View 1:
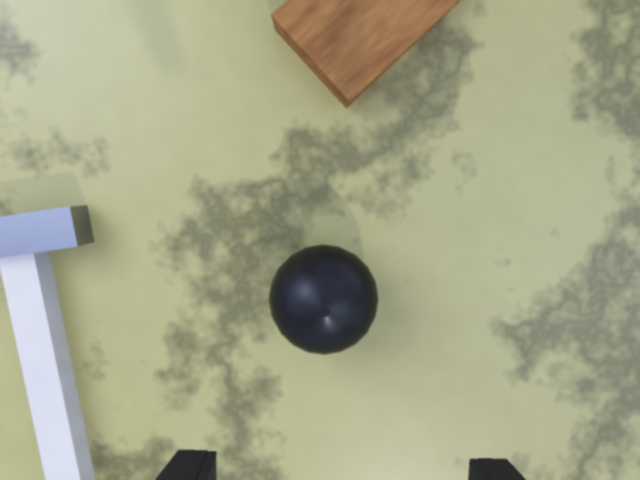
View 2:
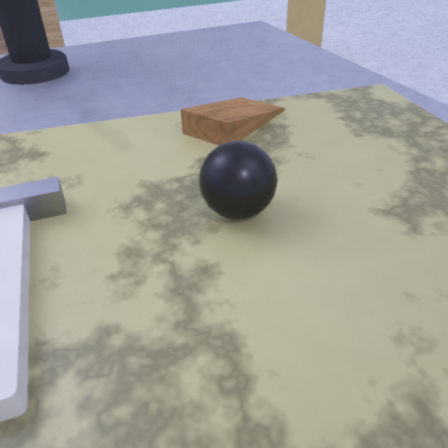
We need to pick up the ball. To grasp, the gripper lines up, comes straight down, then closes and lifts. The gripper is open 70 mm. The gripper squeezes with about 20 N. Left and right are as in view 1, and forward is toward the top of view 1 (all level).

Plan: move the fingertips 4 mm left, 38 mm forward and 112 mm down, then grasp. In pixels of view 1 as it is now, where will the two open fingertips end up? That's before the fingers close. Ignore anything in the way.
[251, 269] and [396, 274]

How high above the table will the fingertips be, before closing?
40 mm

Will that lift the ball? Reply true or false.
false
